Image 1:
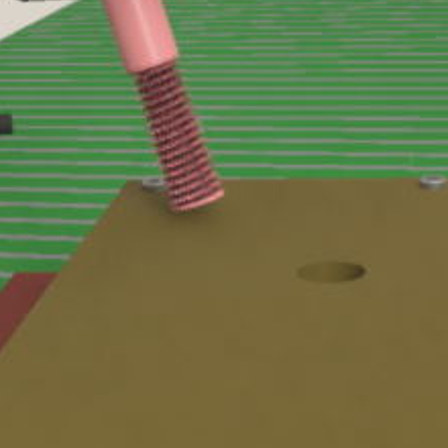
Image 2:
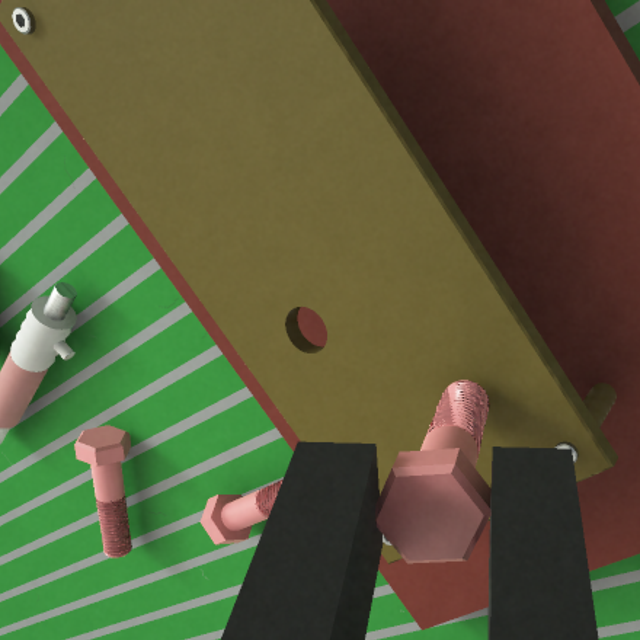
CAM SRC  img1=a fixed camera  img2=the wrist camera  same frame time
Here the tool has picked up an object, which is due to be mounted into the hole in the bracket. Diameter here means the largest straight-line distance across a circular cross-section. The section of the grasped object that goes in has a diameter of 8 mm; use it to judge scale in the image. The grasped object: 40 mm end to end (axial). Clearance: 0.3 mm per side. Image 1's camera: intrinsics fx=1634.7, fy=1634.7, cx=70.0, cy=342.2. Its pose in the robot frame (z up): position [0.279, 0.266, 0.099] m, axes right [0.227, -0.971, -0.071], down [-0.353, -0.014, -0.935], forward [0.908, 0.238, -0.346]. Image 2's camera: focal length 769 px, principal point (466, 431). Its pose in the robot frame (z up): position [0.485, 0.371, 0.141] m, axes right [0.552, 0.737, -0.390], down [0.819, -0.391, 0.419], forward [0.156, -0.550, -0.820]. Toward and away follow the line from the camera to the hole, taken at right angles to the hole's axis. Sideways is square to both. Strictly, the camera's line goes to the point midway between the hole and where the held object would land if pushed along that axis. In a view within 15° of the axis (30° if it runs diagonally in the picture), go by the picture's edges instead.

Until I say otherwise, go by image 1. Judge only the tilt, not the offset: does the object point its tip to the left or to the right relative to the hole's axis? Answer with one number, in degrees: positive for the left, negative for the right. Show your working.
Tip at (198, 202)
20 mm back along its center line: (153, 67)
If it were straight, that would be at (192, 62)
The difference has a component of 39.9 px to the left
At about 7.25 px/mm, that's 39.9 / 7.25 = 5.5 mm
Its tail end leans asin(5.5 / 20) = 16° that way, so its tip points to the right
Final answer: -16

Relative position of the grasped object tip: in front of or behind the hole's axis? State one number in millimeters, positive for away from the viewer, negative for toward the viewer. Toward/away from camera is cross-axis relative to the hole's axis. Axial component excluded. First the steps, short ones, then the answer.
Image 1: tip at (198, 202), hole at (331, 272)
Image 2: tip at (465, 402), hole at (306, 330)
Let g be the gap along the axis, d the offset away from image 1's camera, and s the offset to the right in image 1
s ≈ -17.2 mm
In image 1 it looks 10.2 mm out along the axis: 0.95 g + 0.31 d + 0.01 s = 10.2
In image 2 it looks 22.2 mm across the axis (down is positive): 0.97 d + 0.23 s = 22.2
Solving: g = 2.1 mm, d = 27.0 mm
Final answer: 27.0

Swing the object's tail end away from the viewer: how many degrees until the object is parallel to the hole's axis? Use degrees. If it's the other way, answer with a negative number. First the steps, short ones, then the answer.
If it were straight, the object would be seen about 74° from end-on
It's seen about 83° from end-on
Its tail end leans 83 - 74 = 9° away from the viewer, so its tip points toward the viewer
Final answer: -9
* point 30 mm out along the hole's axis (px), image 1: (327, 32)
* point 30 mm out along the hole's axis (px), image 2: (187, 396)
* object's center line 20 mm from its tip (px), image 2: (450, 450)
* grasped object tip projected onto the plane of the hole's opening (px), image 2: (470, 397)
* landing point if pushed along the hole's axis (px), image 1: (199, 217)

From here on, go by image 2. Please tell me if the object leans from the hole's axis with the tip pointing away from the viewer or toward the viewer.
away

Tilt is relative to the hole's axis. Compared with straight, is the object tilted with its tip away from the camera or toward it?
It's tilted with its tip away from the camera.
